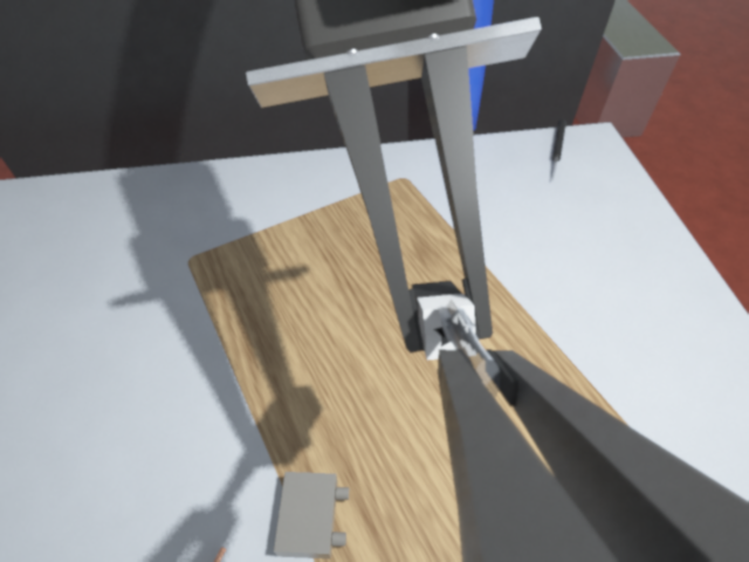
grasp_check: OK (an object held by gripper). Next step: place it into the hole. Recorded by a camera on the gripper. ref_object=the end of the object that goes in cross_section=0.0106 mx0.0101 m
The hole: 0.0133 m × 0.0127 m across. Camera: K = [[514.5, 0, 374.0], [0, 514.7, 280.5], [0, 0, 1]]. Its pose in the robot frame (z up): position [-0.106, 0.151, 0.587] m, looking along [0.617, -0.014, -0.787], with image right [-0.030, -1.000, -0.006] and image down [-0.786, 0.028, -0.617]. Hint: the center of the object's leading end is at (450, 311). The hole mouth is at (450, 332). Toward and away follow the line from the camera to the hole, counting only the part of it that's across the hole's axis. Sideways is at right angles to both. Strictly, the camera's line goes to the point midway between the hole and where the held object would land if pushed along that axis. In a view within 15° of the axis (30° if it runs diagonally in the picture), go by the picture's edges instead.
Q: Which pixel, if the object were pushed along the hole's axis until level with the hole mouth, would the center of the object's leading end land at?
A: (449, 310)
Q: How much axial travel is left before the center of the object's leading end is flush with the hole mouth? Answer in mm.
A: 2 mm
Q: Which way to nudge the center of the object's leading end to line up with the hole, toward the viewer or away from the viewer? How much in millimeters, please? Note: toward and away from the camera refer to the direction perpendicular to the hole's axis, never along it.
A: 8 mm away
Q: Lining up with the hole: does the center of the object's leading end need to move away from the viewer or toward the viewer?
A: away
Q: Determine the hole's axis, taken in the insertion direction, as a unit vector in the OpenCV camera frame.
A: [-0.02, -0.18, 0.98]
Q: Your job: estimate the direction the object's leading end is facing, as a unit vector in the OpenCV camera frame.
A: [0.00, -0.22, 0.98]
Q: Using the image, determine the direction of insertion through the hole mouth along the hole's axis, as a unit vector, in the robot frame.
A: [0.75, 0.00, -0.66]
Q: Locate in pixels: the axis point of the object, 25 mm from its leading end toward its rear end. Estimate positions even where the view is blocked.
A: (460, 331)
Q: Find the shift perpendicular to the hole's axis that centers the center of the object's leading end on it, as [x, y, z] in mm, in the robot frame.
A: [-6.0, -0.3, -6.8]
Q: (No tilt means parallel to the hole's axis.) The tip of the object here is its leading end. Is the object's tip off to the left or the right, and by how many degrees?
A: The right, 2°
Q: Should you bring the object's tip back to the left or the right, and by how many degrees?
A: The left, 2°
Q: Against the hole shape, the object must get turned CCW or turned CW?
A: CCW
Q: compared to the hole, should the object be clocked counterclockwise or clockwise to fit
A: counterclockwise
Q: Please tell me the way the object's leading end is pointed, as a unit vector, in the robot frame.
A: [0.77, -0.02, -0.63]
